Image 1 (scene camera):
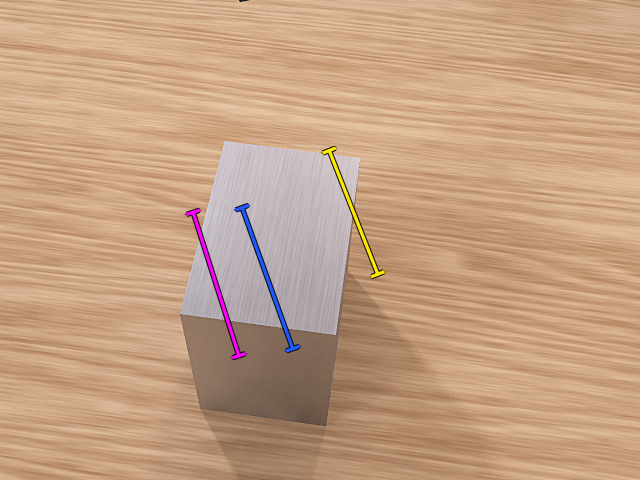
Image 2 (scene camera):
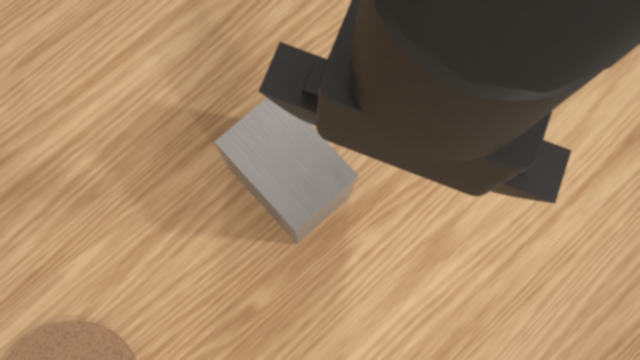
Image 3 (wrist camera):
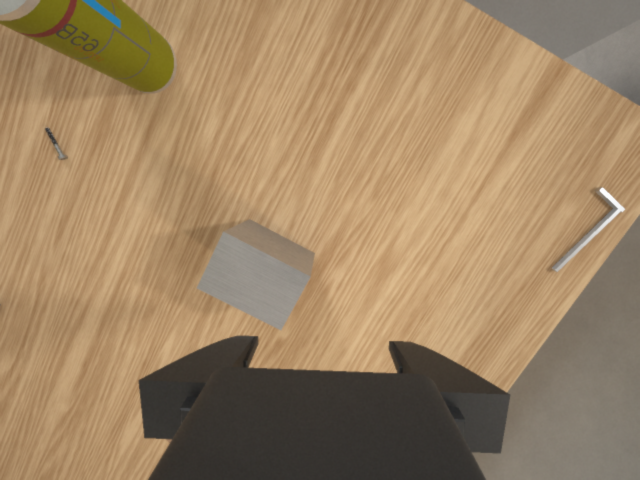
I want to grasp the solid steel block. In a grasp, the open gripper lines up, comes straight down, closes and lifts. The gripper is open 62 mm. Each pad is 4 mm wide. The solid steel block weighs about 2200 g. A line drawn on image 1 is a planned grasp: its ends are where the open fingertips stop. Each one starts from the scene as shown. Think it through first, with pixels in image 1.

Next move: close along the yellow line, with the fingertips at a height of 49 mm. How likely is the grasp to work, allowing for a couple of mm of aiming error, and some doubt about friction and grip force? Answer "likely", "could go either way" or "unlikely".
Open fingertips: [329, 150] and [377, 274]
Way in: clear.
The fingers overlap it by 28 mm from their tips.
They meet a corner or a slope.
That's too steep for friction to hold.
Answer: unlikely

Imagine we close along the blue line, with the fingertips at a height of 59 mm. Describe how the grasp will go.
Open fingertips: [242, 207] and [292, 348]
Way in: a finger hits the solid steel block at [243, 174].
Answer: A finger hits the solid steel block on the way in.
